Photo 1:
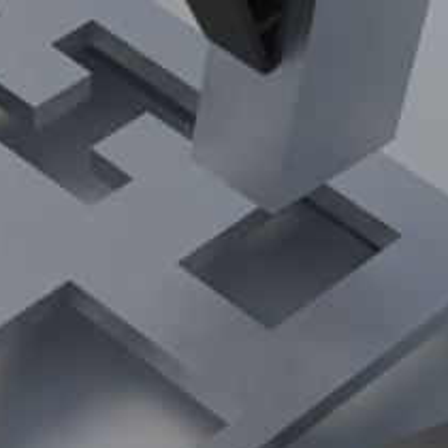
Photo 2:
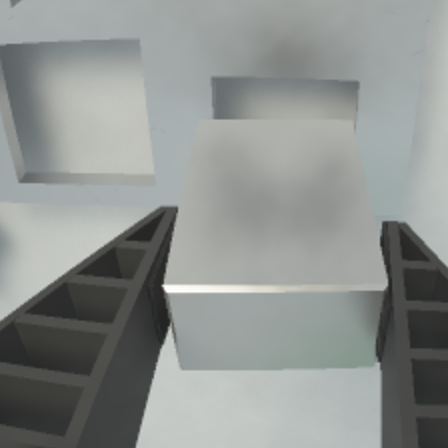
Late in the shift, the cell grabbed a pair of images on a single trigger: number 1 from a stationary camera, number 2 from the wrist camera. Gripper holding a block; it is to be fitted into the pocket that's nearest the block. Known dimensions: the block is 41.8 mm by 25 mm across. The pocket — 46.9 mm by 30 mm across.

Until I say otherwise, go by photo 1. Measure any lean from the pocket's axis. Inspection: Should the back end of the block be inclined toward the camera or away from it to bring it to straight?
The back end should be inclined 3.1° toward the camera.
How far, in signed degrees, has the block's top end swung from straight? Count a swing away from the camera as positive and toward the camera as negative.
+3.1°
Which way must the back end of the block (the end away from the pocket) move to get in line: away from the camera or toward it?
Toward it
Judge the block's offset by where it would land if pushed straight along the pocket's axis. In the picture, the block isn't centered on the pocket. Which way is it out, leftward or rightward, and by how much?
Leftward, 3 mm
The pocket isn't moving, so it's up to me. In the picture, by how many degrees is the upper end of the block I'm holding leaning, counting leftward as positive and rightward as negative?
-2.3°
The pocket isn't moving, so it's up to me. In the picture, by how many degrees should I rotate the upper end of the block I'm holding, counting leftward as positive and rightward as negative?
2.3°
